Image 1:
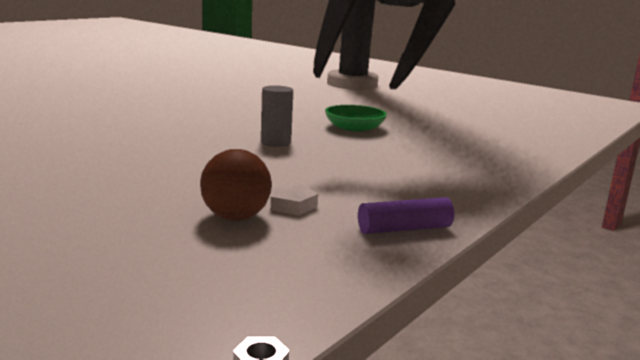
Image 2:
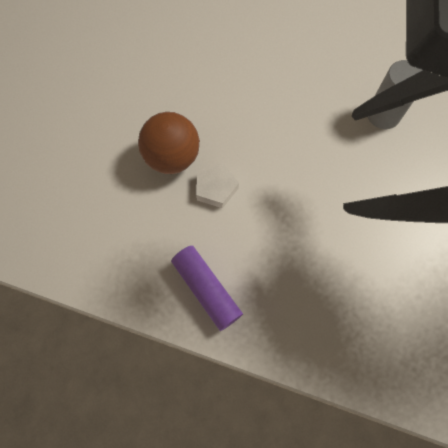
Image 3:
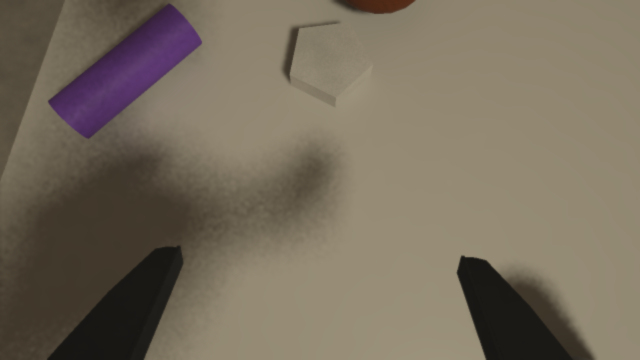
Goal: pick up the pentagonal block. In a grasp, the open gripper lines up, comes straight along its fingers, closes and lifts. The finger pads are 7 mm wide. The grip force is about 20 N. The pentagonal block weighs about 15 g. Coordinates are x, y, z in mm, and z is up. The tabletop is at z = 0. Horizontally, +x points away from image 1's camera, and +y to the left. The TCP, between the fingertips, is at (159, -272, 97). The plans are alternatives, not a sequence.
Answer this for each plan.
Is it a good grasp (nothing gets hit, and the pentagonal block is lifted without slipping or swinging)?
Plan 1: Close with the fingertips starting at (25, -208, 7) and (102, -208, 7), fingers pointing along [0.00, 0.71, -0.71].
Yes.
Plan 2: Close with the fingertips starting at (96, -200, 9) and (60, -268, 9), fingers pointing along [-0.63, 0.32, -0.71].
No.
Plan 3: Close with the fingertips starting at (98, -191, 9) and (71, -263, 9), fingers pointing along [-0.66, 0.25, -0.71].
No.
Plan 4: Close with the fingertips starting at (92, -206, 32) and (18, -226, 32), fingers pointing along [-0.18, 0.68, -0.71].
No.
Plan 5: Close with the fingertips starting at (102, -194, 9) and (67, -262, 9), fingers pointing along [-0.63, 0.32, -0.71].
No.
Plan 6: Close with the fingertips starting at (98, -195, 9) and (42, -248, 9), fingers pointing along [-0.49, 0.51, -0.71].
Yes.
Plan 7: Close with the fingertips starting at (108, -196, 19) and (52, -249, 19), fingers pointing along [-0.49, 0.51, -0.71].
No.
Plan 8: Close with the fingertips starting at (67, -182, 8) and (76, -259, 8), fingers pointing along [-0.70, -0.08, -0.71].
Yes.
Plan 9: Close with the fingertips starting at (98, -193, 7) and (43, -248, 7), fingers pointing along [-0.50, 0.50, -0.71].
Yes.
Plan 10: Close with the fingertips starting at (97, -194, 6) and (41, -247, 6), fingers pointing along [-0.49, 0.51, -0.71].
Yes.
